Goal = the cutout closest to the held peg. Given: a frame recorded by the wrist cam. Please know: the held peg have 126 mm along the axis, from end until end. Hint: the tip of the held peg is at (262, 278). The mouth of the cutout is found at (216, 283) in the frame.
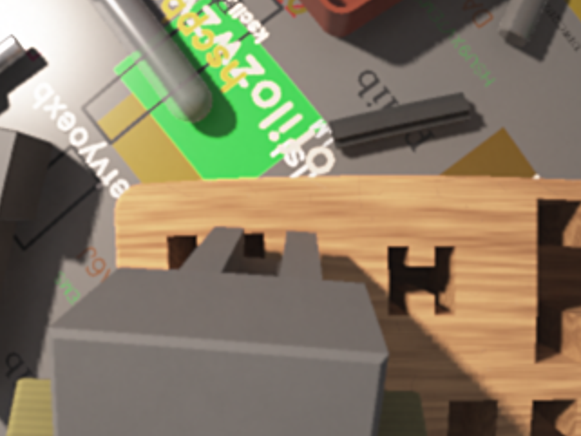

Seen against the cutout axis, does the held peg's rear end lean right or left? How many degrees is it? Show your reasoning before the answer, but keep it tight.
Tip at (262, 278)
50 mm back along its center line: (250, 327)
If it were straight, that would be at (248, 291)
The difference has a component of 2.4 px right
At about 4.29 px/mm, that's 2.4 / 4.29 = 0.6 mm
Its rear end leans asin(0.6 / 50) = 1° that way, so its tip points left
Final answer: 1 degree right
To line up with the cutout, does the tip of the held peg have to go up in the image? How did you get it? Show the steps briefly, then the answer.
Tip at (262, 278), cutout at (216, 283)
Gap along the axis ≈ 10.4 mm
Pushed straight in, it lands at (265, 276)
Its miss has a component of 7.2 px up in the image
Scale that way ≈ 3.13 px/mm
Offset = 7.2 / 3.13 = 2.3 mm
Final answer: no
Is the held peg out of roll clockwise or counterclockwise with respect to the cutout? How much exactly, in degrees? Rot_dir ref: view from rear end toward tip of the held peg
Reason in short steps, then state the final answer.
Across its tip, its midline runs from (212, 275) to (313, 282)
Matched to the cutout, that would run from (212, 279) to (313, 277)
So it's rolled about 5° clockwise
Final answer: 5 degrees clockwise
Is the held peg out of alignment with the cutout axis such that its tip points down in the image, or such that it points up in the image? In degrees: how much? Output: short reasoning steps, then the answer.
Tip at (262, 278)
50 mm back along its center line: (250, 327)
If it were straight, that would be at (248, 291)
The difference has a component of 36.3 px down in the image
At about 4.28 px/mm, that's 36.3 / 4.28 = 8.5 mm
Its rear end leans asin(8.5 / 50) = 10° that way, so its tip points up in the image
Final answer: 10 degrees up
